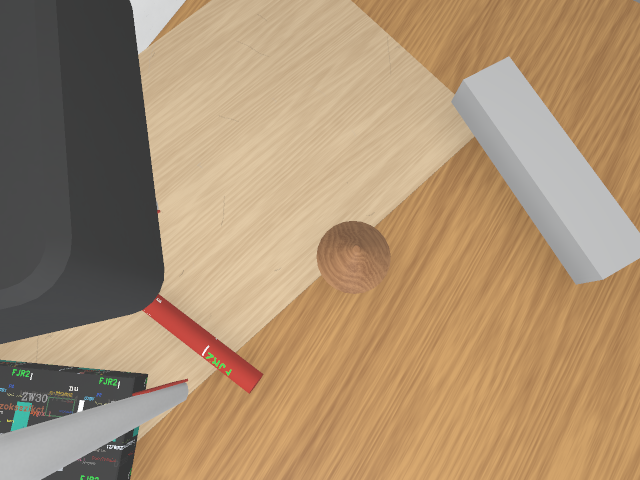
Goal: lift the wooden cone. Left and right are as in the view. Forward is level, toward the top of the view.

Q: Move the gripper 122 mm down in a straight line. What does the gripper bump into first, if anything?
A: Nothing
